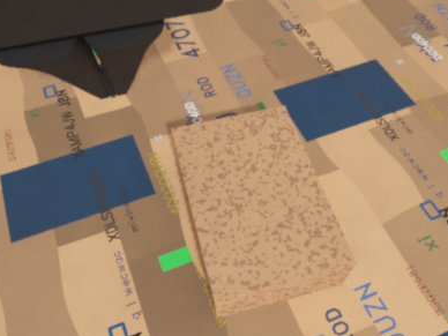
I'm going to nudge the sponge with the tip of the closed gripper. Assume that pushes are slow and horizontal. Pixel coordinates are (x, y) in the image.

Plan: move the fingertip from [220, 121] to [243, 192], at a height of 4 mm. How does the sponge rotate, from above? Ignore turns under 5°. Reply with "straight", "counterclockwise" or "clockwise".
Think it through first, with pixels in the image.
In the image, it goes mostly down.
The center of mass is at [253, 204]. Projected to the push's height, it's at [252, 214].
The push's line passes through the center of mass.
Pushing down, through the center of mass, slides it with almost no turn.
Answer: straight
